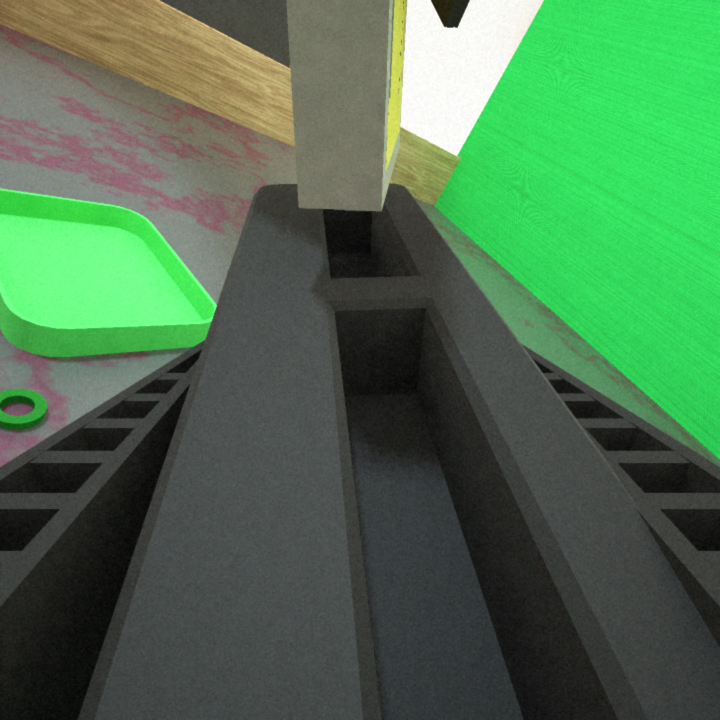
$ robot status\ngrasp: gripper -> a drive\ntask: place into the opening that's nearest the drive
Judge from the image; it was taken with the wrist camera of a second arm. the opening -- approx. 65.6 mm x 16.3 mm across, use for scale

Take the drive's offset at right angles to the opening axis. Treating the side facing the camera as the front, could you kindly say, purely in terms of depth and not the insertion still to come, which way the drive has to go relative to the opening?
Toward the back
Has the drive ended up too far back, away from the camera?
No
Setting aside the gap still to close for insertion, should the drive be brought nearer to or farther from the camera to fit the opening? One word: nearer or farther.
farther
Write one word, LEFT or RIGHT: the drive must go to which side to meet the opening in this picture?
LEFT
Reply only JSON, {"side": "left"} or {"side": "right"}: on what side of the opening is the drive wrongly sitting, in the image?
{"side": "right"}
